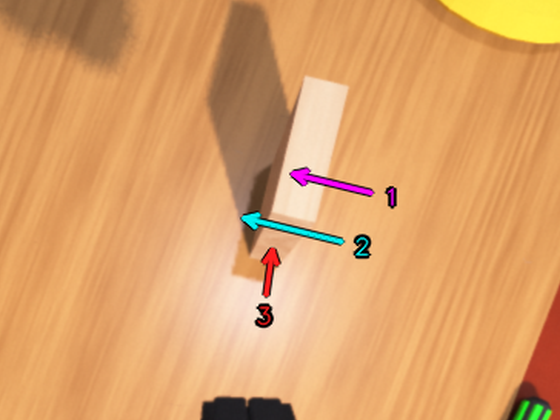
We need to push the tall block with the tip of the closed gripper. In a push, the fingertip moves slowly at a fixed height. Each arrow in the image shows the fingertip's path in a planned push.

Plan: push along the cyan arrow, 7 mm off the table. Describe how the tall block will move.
It slides, and turns clockwise by about 65° (seen from above).
